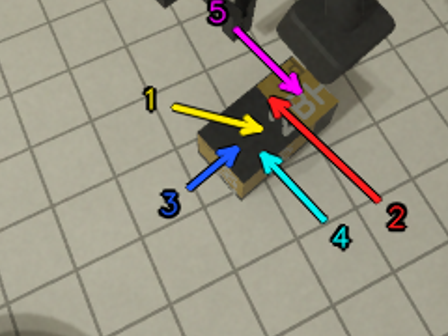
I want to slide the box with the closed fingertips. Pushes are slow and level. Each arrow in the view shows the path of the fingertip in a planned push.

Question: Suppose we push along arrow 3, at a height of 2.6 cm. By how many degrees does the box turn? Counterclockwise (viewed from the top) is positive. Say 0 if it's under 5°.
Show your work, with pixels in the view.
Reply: The push goes from [189, 187] to [235, 149].
In the view, it goes mostly right.
The center of mass is at [266, 127]. Projected to the push's height, it's at [267, 121].
The push's line passes through the center of mass.
Pushing right, through the center of mass, slides it with almost no turn.
Answer: 0
